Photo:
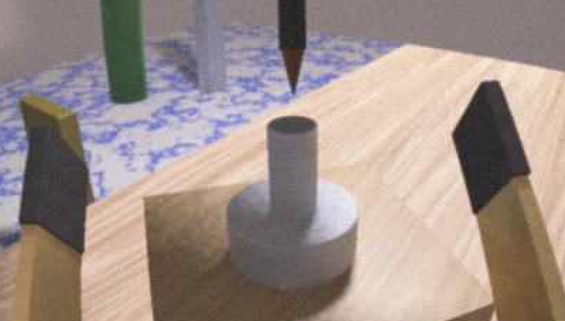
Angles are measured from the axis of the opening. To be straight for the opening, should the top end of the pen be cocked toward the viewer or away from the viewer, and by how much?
Toward the viewer, 16°
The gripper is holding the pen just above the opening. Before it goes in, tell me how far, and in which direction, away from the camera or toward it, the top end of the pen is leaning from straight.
16 degrees, away from the camera
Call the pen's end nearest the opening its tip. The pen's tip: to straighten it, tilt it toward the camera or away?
Away, by 16°.
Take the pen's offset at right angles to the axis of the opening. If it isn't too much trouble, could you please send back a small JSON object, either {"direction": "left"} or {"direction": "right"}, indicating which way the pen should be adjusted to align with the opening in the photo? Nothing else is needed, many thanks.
{"direction": "left"}
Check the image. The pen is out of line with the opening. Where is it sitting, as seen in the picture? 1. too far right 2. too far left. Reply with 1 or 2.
1
